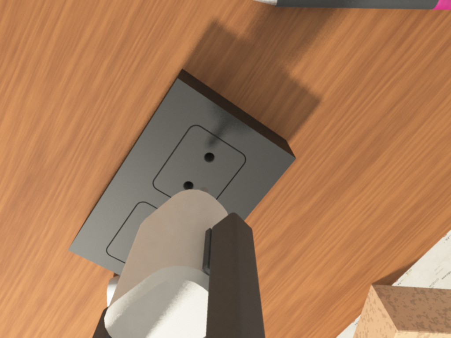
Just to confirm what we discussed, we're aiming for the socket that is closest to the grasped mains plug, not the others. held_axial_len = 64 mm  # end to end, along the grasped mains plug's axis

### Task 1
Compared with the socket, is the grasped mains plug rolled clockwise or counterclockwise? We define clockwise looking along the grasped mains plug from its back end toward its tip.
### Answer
clockwise

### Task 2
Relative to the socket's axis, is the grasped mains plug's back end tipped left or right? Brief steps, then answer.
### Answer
Tip at (188,203)
50 mm back along its center line: (172,284)
If it were straight, that would be at (178,285)
The difference has a component of 5.8 px left
At about 3.27 px/mm, that's 5.8 / 3.27 = 1.8 mm
Its back end leans asin(1.8 / 50) = 2° that way, so its tip points right
Answer: left

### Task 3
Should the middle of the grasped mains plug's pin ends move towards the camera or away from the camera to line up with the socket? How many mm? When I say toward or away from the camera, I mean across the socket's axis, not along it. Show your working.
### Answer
Tip at (188,203), socket at (198,171)
Gap along the axis ≈ 27.6 mm
Pushed straight in, it lands at (191,176)
Its miss has a component of 5.2 px away from the camera
Scale that way ≈ 1.8 px/mm
Offset = 5.2 / 1.8 = 2.9 mm
Answer: 2.9 mm towards

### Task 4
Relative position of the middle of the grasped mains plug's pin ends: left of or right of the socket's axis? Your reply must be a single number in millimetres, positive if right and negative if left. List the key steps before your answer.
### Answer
Tip at (188,203), socket at (198,171)
Gap along the axis ≈ 27.6 mm
Pushed straight in, it lands at (191,176)
Its miss has a component of 7.1 px left
Scale that way ≈ 2.0 px/mm
Offset = 7.1 / 2.0 = 3.6 mm
Answer: -3.6
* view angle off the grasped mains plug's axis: 30 degrees
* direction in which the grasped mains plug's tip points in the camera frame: [0.00, -0.41, 0.91]
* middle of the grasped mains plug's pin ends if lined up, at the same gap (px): (196,198)
